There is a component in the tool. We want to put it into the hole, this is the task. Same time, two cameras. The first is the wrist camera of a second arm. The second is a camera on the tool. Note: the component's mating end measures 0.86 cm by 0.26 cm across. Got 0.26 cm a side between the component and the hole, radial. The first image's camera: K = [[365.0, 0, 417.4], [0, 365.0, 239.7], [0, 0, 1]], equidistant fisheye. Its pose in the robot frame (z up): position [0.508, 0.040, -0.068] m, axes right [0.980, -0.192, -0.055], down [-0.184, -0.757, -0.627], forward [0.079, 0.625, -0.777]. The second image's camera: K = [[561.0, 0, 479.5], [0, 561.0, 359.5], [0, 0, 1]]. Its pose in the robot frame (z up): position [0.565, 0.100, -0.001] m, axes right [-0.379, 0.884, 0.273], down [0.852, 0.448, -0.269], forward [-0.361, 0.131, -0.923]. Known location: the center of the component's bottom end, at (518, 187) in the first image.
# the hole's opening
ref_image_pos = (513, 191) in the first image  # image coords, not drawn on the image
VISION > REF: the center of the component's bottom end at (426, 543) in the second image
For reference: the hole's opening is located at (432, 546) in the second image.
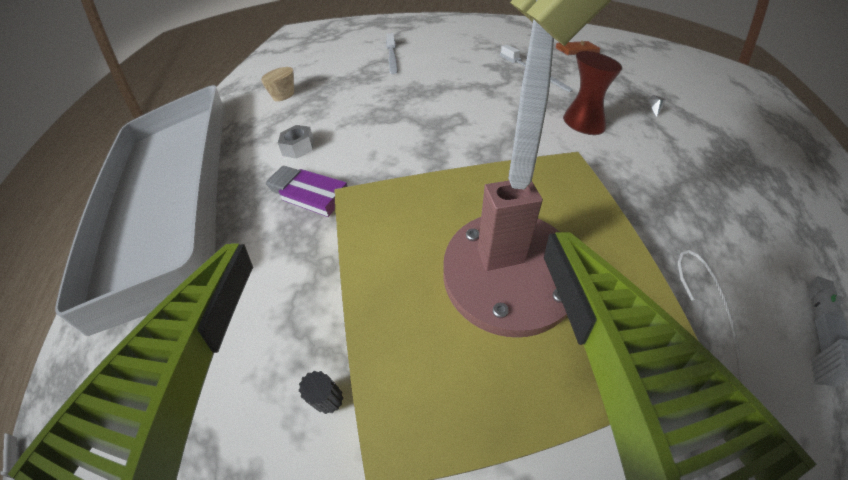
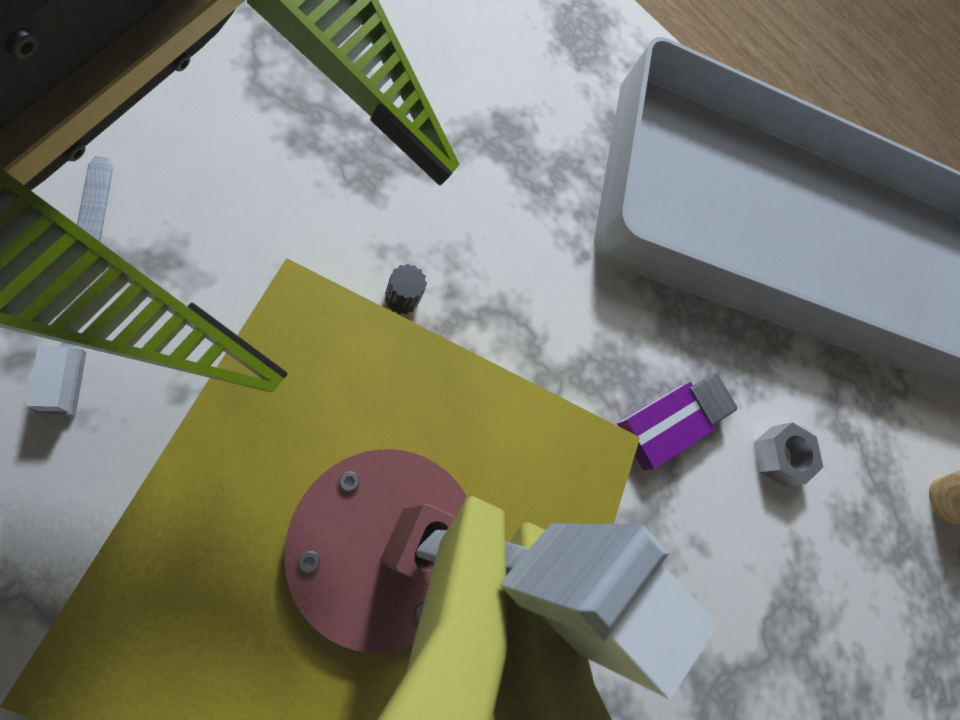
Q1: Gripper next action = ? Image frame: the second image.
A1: Turn the component 22° anticlockwise, as seen from its rear end. Move the component 2.6 mm to the right. Then push it straight in.
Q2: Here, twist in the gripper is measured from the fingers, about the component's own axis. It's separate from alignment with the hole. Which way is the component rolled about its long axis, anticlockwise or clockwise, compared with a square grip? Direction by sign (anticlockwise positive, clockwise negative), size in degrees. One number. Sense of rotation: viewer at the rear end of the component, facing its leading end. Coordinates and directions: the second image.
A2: -22
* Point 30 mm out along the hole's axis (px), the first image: (524, 126)
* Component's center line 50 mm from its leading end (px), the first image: (539, 61)
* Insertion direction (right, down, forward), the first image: [0.05, 0.63, 0.78]
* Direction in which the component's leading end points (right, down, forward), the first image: [0.05, 0.63, 0.78]
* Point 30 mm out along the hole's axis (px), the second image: (458, 550)
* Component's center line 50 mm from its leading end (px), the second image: (475, 552)
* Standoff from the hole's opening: 4.7 mm
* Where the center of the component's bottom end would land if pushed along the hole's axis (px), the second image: (423, 542)
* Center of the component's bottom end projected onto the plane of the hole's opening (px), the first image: (516, 196)
